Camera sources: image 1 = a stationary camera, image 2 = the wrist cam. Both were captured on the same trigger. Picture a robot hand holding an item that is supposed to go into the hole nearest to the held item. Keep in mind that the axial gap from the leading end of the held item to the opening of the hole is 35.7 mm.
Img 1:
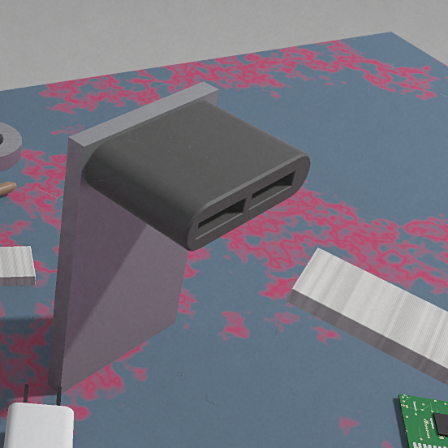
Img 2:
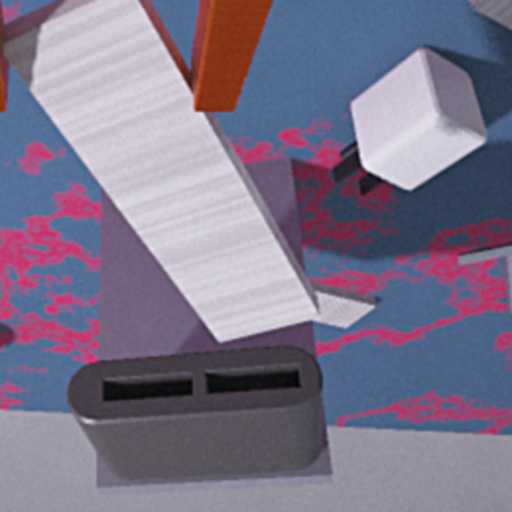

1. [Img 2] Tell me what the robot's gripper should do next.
Swing the item's rear end 16.4° right and 8.0° towards the camera, pivoting on its tip. Shift the item 5.4 mm left and 2.7 mm away from the camera. Then push it straight in.
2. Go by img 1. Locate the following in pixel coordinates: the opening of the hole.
(221, 218)
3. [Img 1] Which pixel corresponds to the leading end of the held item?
(302, 273)
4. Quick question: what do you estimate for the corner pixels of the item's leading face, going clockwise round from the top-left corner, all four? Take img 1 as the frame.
(317, 247), (311, 259), (285, 301), (291, 288)
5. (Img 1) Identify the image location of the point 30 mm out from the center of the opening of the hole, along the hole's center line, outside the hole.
(295, 263)
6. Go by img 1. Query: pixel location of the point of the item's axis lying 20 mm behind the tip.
(364, 305)
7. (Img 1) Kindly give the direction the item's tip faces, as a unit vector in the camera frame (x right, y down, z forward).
[-0.84, -0.44, 0.32]
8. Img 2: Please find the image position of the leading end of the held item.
(268, 320)
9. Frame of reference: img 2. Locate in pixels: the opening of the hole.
(252, 378)
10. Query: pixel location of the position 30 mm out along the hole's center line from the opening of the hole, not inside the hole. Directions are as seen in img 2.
(244, 324)
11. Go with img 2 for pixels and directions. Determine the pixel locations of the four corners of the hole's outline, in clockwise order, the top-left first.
(206, 371), (298, 364), (301, 386), (207, 393)
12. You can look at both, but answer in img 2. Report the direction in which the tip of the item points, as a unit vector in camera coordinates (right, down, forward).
[0.48, 0.57, 0.66]
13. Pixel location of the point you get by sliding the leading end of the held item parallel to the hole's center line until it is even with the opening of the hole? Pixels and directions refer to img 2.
(275, 386)
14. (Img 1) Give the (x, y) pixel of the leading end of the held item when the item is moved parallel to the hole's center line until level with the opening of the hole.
(212, 217)
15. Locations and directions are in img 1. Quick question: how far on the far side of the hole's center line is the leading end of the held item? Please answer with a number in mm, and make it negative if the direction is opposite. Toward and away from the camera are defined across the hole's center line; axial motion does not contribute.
-5.8
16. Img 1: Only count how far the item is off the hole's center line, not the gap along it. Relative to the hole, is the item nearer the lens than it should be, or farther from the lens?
Nearer
